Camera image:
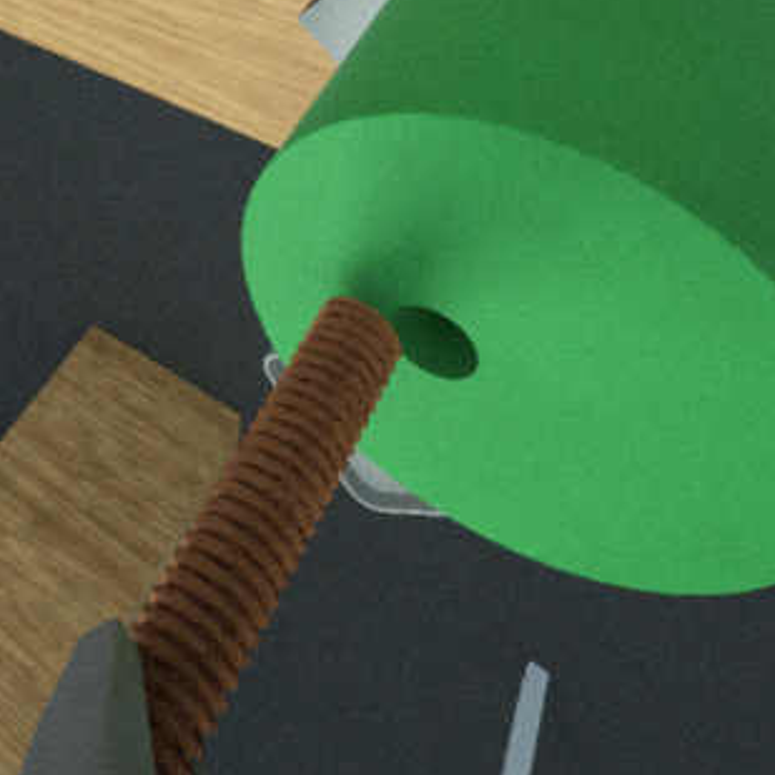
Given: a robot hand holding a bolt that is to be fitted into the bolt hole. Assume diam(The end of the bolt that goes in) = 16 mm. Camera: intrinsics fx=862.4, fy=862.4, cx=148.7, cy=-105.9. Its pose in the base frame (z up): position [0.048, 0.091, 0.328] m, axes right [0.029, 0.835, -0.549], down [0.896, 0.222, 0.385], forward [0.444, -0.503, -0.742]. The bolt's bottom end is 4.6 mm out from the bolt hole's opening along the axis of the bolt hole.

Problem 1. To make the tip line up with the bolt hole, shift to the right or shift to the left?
right

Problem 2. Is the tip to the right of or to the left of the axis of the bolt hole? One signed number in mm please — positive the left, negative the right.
11.5

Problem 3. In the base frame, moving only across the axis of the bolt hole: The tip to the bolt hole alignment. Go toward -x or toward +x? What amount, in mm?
1.1 mm +x

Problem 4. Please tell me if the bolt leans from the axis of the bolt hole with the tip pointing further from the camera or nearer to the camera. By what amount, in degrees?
5° nearer

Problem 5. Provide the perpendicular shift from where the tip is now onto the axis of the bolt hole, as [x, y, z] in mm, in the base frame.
[1.1, 11.5, 0.0]

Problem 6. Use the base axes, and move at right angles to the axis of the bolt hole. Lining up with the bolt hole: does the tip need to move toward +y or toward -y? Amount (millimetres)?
11.5 mm +y

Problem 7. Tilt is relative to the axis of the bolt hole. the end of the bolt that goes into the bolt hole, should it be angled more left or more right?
left

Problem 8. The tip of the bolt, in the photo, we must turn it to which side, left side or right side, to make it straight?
left

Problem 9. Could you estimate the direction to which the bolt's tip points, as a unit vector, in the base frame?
[-0.07, 0.06, -1.00]

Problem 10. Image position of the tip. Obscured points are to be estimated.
(362, 327)

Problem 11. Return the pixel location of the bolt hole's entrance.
(431, 342)

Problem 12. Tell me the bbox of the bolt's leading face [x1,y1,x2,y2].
[327, 296, 399, 358]

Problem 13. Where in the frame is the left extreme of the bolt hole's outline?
(389, 316)

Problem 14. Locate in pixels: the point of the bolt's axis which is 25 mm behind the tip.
(298, 445)

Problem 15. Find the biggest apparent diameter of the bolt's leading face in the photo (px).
86

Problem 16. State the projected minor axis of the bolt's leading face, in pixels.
42

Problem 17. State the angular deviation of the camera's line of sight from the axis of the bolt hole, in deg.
52

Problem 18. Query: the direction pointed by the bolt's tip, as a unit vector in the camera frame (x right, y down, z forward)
[0.59, -0.44, 0.68]

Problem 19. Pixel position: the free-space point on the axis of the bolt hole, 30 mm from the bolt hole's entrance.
(373, 490)

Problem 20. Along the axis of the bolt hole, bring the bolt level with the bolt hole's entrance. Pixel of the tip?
(371, 309)

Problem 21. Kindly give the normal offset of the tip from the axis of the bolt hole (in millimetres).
11.6
